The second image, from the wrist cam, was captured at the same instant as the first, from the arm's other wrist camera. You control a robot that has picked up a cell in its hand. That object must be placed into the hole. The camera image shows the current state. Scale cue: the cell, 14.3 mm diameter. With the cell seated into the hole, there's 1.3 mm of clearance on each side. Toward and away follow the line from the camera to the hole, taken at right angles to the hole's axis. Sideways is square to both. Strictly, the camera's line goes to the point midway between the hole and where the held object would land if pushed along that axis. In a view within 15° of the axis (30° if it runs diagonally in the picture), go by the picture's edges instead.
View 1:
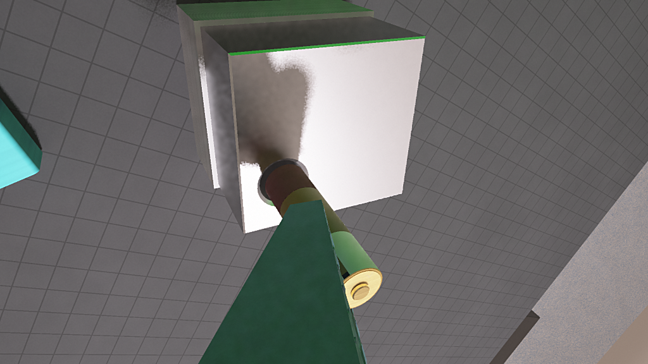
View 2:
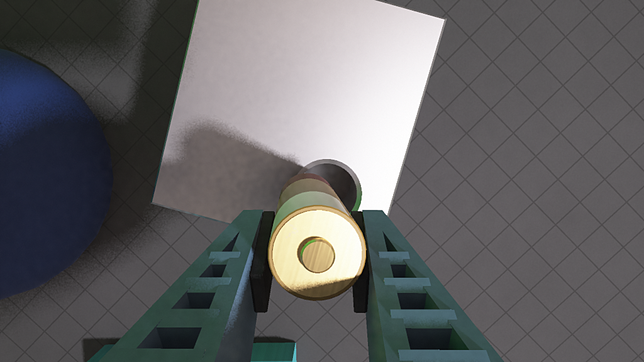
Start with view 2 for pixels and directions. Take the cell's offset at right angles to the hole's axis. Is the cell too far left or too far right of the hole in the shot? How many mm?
Left, 5.1 mm

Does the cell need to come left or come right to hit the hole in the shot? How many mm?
Right, 5.1 mm

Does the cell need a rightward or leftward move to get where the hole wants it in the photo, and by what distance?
Rightward, 5.1 mm

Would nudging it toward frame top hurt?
No

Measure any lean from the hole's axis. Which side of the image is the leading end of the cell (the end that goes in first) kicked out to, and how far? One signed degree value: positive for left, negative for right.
4.8°

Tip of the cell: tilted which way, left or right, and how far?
4.8° to the left

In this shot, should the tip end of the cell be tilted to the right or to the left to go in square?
It should be tilted to the right.
